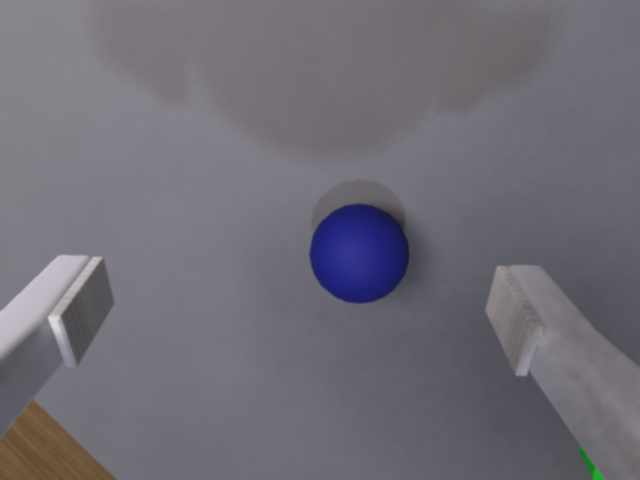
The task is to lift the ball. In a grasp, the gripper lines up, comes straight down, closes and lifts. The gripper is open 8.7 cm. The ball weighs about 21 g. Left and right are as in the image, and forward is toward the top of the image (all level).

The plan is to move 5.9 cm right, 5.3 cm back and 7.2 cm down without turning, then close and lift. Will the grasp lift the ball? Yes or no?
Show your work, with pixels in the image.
Open fingertips: (347, 283) and (554, 287)
Their height above the table: 2.6 cm
Way in: a finger hits the ball at (348, 291).
Answer: No
